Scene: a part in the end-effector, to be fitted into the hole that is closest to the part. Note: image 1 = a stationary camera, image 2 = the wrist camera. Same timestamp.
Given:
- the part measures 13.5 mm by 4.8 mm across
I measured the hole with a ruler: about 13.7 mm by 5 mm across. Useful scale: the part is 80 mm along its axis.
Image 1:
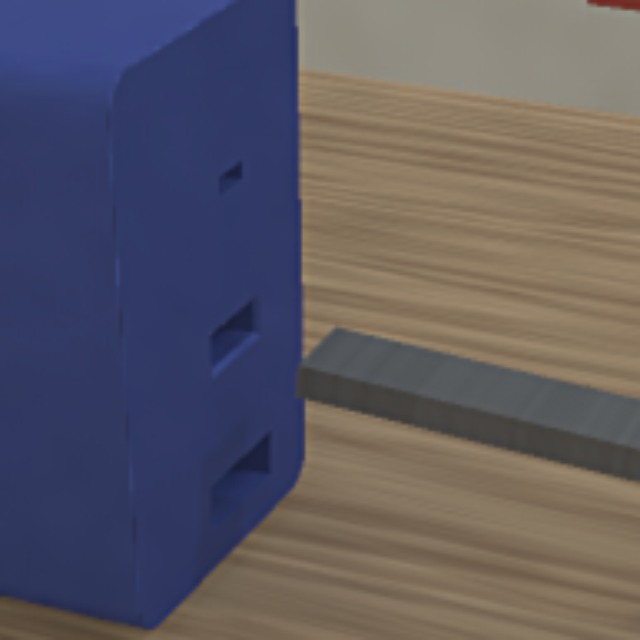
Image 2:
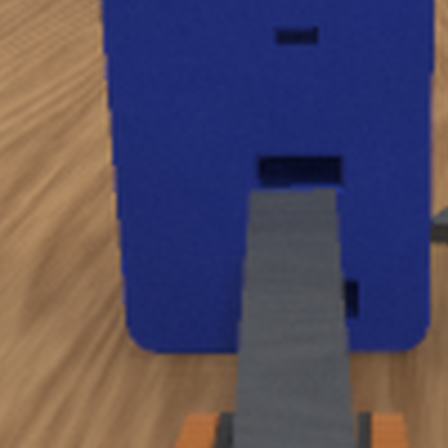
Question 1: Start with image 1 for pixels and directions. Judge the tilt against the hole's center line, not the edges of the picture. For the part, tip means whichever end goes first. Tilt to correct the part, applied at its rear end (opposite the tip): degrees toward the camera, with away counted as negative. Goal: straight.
5°
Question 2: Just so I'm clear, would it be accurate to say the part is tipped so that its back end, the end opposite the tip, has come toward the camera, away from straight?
No
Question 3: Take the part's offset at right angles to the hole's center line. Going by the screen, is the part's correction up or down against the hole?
The correction is up on the screen.
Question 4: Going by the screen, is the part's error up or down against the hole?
The error is down on the screen.
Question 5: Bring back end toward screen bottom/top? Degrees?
Toward screen top, 4°
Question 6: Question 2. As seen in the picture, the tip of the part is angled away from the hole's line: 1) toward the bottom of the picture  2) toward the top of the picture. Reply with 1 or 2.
2
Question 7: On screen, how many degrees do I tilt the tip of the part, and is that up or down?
4°, down
